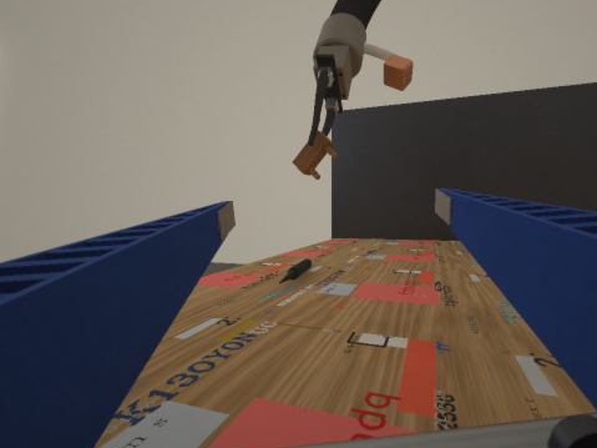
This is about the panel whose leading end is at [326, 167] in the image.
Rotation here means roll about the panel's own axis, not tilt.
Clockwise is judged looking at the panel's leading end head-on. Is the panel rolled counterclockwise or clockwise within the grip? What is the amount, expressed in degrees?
Counterclockwise, 30°
